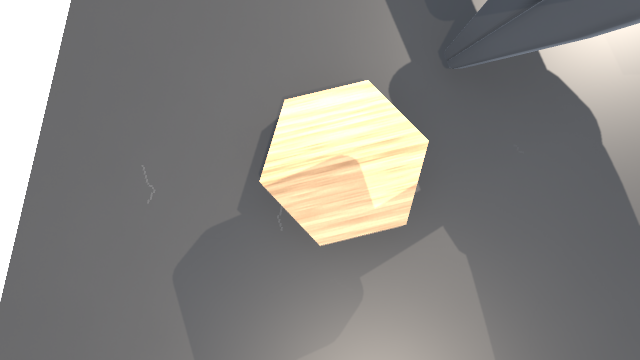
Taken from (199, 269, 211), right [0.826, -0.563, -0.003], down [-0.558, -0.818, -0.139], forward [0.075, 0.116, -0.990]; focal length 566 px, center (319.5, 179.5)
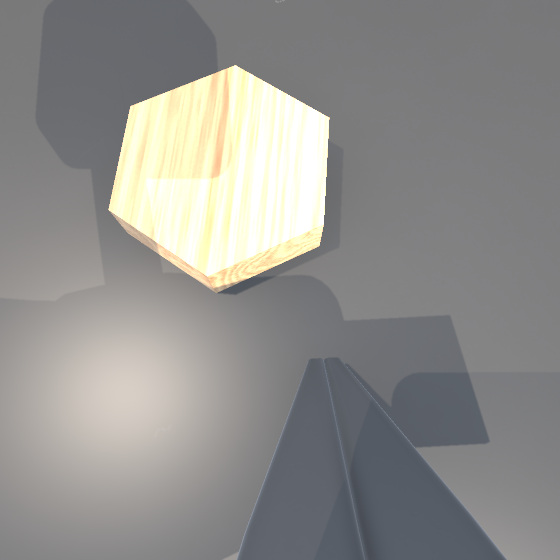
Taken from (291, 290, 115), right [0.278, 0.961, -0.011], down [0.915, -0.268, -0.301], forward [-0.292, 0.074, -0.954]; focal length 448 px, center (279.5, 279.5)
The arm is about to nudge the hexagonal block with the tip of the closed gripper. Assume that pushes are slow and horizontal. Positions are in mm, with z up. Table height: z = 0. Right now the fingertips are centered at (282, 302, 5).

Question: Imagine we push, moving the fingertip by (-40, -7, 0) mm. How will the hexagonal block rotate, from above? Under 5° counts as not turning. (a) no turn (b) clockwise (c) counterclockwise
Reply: a

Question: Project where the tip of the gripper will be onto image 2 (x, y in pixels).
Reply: (253, 232)

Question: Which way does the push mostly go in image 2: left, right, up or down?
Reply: up

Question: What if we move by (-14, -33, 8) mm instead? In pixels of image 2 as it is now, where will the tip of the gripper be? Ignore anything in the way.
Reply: (170, 350)

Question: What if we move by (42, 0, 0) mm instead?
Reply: (382, 559)
